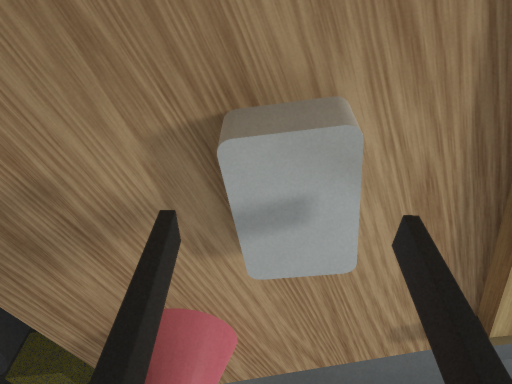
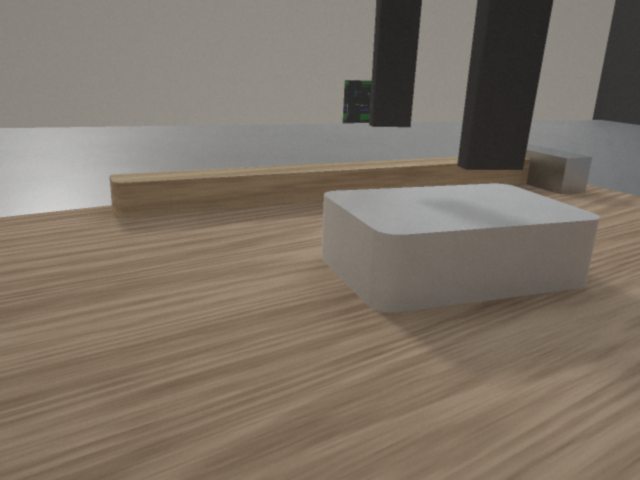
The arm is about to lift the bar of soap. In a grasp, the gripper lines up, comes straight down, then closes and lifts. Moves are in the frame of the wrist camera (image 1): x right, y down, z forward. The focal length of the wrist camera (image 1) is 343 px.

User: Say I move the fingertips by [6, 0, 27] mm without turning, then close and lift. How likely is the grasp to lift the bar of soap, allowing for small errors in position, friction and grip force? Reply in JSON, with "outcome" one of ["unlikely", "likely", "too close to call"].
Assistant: {"outcome": "too close to call"}
